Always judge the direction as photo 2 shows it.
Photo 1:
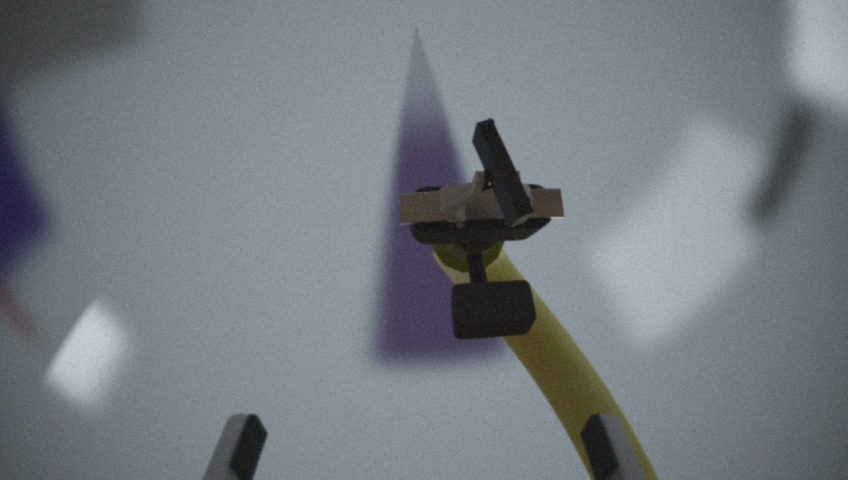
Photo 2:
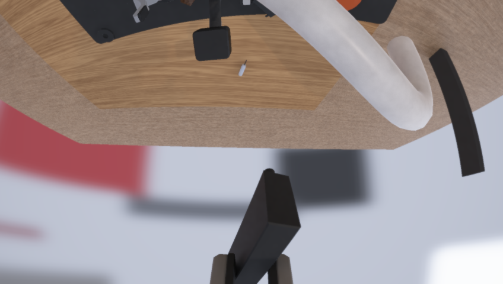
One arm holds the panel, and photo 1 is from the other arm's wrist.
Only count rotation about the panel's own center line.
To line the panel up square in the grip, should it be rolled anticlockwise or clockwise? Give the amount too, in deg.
17° anticlockwise
